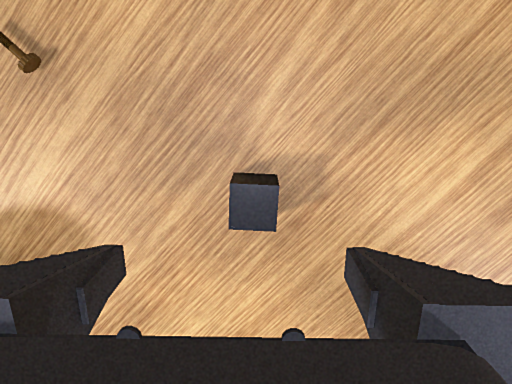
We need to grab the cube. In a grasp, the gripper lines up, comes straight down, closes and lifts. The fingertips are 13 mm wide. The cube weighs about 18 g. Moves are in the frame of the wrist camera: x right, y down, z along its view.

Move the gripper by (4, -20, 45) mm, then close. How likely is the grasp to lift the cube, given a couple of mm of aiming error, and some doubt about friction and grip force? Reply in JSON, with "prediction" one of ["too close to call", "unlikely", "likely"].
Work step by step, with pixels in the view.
Open fingertips: (167, 205) and (329, 206)
Their height above the table: 35 mm
Way in: clear.
Between the pads: nothing. They close 8 mm short of it.
Answer: {"prediction": "unlikely"}

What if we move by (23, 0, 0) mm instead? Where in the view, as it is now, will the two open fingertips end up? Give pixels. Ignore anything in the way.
(182, 259) and (402, 262)

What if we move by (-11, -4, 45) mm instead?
(138, 234) and (300, 235)

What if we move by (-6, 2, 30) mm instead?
(138, 250) and (315, 251)

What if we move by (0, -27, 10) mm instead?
(134, 190) and (338, 192)

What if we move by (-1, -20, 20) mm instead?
(141, 205) and (330, 207)

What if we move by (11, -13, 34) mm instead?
(175, 220) and (348, 221)

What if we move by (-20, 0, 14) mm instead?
(92, 253) and (290, 255)
